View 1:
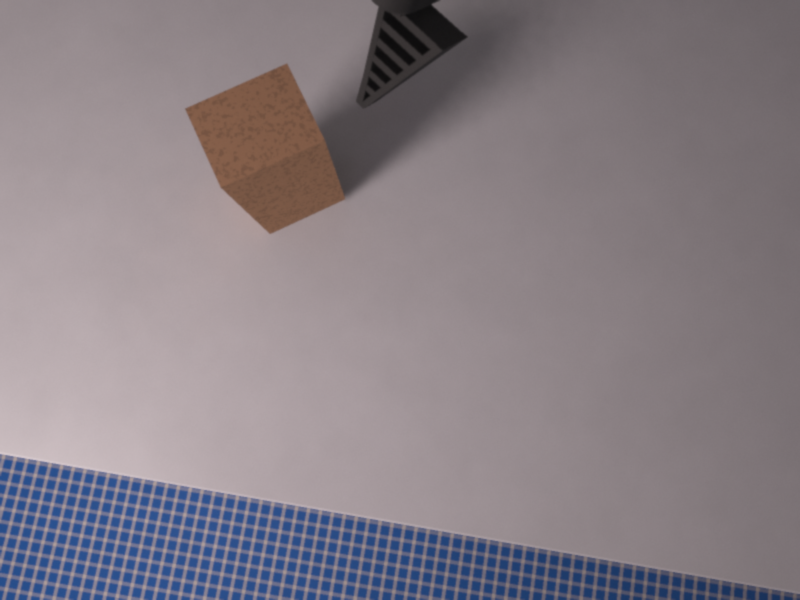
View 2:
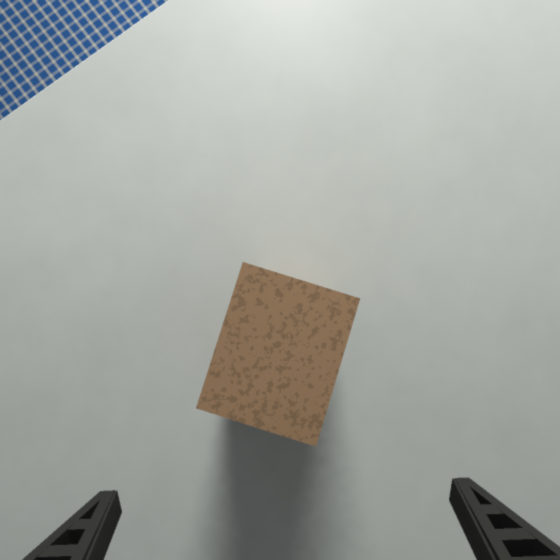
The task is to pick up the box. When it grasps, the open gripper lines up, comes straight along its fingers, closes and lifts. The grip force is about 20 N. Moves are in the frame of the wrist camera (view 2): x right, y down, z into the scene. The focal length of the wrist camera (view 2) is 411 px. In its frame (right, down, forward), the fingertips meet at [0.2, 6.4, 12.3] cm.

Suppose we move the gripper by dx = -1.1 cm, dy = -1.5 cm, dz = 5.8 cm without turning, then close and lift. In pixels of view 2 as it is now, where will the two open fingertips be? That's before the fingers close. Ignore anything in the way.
[146, 396] and [370, 388]

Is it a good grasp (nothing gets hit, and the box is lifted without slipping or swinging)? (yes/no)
yes

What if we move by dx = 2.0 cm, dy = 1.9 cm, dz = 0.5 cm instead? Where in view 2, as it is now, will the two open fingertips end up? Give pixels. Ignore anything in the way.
[188, 552] and [506, 540]

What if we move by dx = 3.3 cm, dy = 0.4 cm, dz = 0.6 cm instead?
[231, 504] and [546, 493]

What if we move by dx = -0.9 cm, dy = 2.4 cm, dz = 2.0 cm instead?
[116, 538] and [401, 528]

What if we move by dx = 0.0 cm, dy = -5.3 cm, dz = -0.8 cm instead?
[109, 326] and [461, 314]

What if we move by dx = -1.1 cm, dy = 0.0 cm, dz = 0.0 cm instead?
[84, 501] and [414, 489]

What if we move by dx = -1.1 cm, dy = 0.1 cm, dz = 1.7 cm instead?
[108, 475] and [398, 465]
